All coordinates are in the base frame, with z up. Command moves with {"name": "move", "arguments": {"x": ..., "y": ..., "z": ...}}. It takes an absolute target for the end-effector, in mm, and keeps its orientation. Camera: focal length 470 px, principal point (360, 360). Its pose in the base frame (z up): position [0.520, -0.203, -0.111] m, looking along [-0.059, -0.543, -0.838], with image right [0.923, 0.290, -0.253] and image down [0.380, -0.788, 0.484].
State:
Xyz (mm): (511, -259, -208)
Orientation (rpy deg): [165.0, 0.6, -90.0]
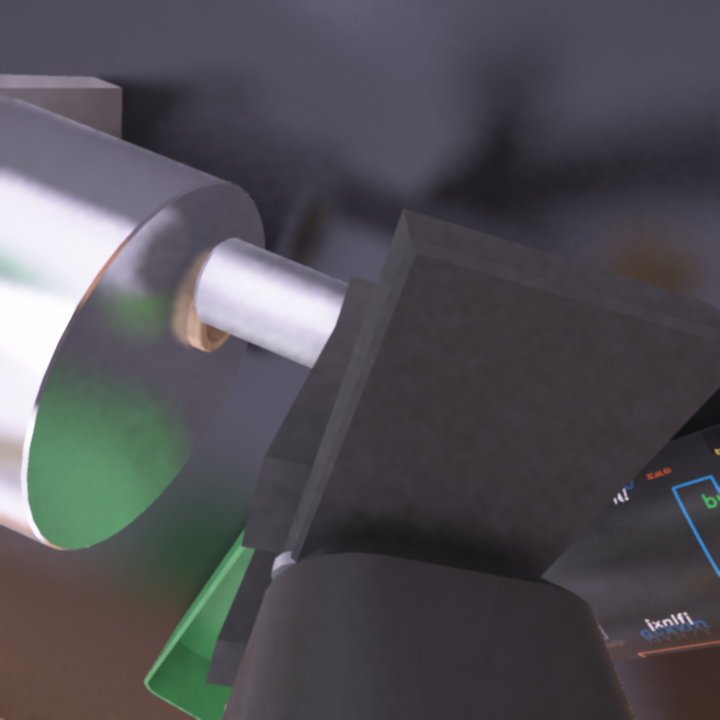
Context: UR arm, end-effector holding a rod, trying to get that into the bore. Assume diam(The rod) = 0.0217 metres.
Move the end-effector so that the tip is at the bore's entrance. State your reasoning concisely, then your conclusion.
Now at (511, -259, -208)
Move by (-3, -16, -16)
x: 511 - 3 = 508
y: -259 - 16 = -275
z: -208 - 16 = -224
Answer: {"name": "move", "arguments": {"x": 508, "y": -275, "z": -224}}
